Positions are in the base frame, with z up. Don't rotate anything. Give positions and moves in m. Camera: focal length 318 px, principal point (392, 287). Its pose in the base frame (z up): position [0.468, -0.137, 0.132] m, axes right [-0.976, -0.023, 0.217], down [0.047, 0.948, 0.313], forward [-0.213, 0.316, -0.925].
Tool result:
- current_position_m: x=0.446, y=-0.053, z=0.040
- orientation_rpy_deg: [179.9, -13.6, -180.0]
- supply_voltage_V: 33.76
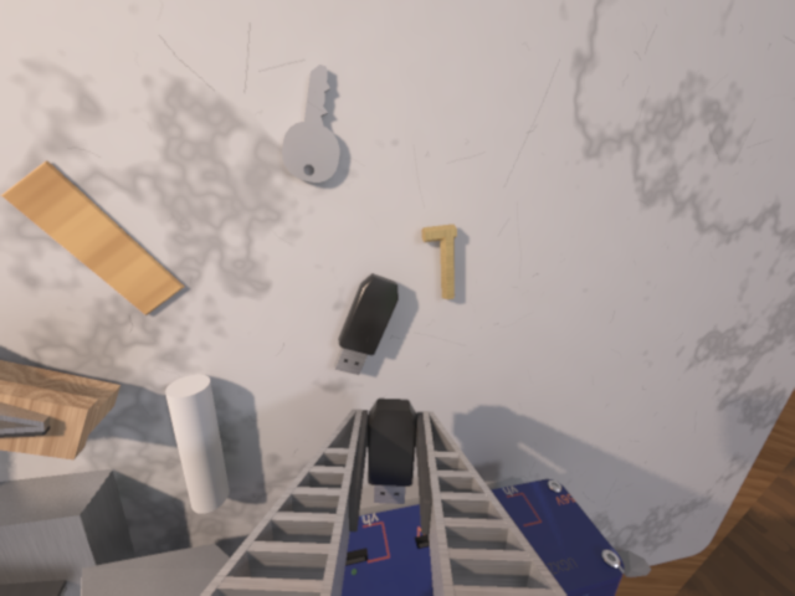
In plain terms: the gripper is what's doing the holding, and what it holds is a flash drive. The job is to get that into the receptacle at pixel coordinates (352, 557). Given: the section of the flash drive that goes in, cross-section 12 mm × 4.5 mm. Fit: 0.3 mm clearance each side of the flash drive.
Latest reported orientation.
[179.9, -13.6, -180.0]
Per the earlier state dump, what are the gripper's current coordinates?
x=0.446, y=-0.053, z=0.040
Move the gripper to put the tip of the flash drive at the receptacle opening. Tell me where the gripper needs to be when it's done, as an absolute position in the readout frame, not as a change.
x=0.461, y=-0.026, z=0.041
